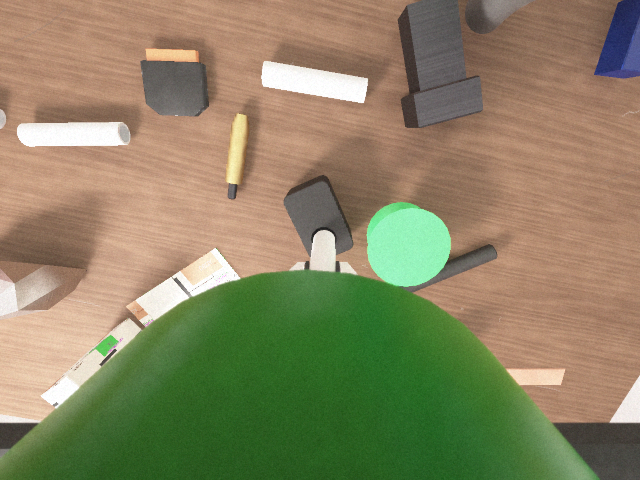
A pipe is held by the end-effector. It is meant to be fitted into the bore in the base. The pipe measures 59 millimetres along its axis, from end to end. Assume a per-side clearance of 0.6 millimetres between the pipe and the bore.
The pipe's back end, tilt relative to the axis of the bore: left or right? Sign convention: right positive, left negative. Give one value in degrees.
-0.5

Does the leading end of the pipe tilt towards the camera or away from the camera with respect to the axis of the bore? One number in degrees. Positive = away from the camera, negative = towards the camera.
-4.0
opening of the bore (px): (323, 239)
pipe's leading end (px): (324, 240)
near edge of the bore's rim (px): (324, 227)
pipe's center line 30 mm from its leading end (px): (322, 262)
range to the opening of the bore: 20.7 cm
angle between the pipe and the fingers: 9.5°
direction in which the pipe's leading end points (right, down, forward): [0.01, -0.40, 0.92]
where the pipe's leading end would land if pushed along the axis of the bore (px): (324, 239)
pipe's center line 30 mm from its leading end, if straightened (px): (323, 258)
